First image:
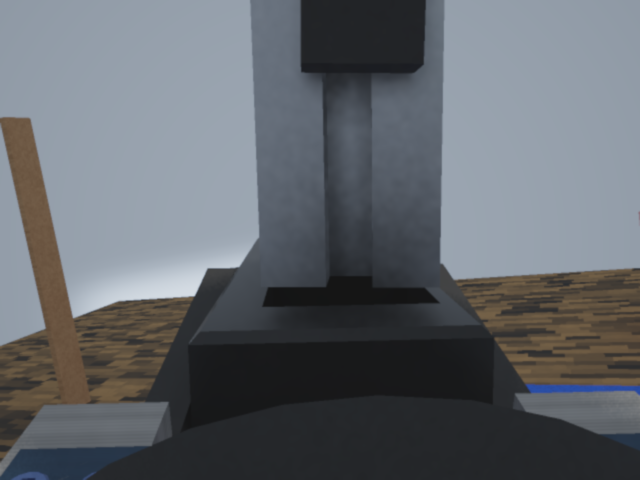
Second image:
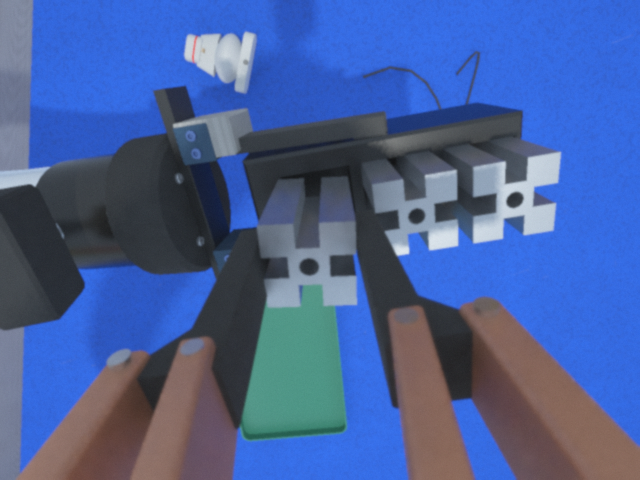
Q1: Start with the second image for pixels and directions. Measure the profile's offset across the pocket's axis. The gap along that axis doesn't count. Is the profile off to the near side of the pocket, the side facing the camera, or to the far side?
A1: far

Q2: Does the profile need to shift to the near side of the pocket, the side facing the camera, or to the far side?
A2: near

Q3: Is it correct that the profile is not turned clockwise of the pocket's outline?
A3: No

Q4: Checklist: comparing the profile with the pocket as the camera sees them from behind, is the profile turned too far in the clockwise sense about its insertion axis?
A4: Yes

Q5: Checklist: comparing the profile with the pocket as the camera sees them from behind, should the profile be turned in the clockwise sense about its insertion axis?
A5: No

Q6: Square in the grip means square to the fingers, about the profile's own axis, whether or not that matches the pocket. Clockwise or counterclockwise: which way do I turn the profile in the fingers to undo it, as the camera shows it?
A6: counterclockwise

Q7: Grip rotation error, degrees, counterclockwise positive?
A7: -7°

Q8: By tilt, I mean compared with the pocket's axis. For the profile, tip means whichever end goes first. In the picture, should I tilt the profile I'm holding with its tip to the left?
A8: Yes

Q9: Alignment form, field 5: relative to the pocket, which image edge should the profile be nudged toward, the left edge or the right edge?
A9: Right edge
